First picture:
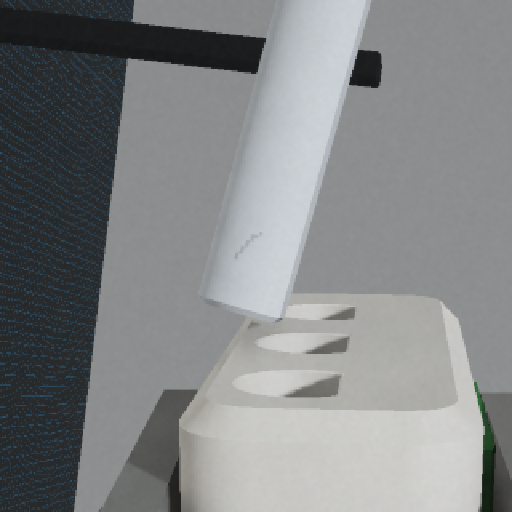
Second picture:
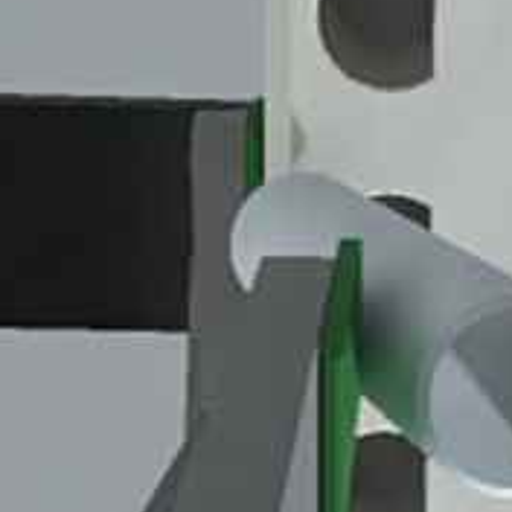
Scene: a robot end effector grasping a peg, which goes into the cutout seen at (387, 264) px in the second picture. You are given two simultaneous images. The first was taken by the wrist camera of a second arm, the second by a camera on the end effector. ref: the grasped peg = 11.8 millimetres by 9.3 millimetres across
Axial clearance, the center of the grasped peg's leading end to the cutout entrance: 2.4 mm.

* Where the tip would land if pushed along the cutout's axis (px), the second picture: [302, 235]
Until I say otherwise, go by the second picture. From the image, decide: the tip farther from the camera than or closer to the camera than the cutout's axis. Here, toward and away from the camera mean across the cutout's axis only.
Closer
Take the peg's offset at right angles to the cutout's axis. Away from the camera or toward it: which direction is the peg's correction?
Away from the camera.
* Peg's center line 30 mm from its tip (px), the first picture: [325, 36]
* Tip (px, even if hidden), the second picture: [301, 243]
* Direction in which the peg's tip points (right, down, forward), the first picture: [-0.27, 0.96, 0.12]
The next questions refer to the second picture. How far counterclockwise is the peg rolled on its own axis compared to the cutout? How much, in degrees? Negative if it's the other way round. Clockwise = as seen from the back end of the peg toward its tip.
0
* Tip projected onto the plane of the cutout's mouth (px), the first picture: [250, 337]
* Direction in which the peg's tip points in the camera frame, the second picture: [-0.23, -0.17, 0.96]
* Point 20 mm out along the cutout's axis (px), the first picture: [315, 148]
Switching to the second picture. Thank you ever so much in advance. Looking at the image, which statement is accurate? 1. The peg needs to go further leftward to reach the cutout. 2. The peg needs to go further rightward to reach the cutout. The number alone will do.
2
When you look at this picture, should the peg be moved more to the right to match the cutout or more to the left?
right
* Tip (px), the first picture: [250, 315]
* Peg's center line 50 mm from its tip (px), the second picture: [450, 349]
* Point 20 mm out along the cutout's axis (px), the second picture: [378, 343]
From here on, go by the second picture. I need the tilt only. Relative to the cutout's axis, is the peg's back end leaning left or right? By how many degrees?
Right, 13°
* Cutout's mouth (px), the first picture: [314, 342]
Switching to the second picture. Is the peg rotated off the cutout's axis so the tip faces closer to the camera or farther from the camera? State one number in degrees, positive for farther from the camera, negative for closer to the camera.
11
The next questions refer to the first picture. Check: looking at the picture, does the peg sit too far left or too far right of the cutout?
Too far left
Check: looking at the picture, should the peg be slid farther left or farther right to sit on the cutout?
Farther right
